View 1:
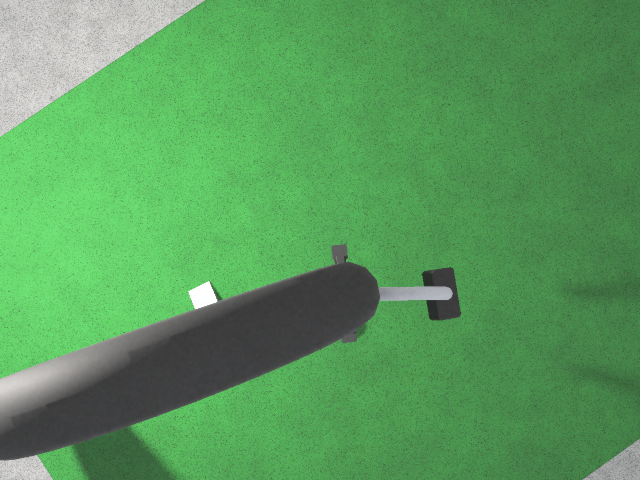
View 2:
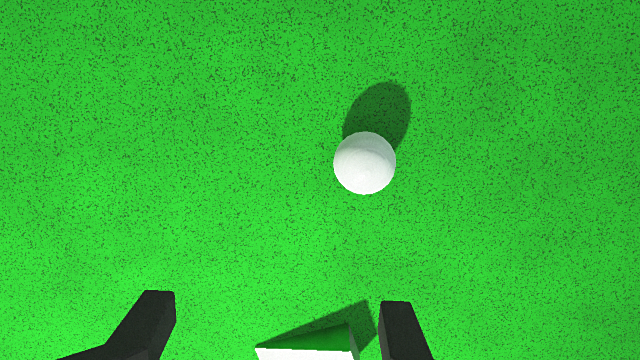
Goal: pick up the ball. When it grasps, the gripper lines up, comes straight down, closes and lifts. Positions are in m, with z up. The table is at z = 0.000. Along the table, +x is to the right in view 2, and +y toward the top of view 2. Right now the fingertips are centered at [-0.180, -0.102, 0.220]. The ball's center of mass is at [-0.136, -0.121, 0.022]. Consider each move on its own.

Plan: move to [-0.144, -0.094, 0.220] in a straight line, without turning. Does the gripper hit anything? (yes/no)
no

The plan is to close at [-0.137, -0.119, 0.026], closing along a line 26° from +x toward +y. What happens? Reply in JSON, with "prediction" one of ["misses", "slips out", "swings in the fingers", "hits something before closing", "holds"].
{"prediction": "holds"}

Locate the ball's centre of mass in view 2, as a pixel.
[364, 162]

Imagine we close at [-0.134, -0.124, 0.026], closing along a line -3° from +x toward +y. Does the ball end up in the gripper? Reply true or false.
true

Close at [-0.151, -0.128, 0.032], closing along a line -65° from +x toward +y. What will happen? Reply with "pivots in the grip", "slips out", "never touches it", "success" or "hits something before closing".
slips out

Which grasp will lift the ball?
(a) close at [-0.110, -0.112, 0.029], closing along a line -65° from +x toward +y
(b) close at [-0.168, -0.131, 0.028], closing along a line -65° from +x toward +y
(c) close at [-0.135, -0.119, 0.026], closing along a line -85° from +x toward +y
(c)

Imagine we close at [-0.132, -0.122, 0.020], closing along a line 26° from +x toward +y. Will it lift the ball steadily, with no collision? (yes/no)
yes

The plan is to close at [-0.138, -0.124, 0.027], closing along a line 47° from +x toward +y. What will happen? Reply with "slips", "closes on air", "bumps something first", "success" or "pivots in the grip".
success

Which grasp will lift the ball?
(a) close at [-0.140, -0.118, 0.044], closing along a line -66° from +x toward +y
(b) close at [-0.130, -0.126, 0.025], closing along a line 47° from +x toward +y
(b)
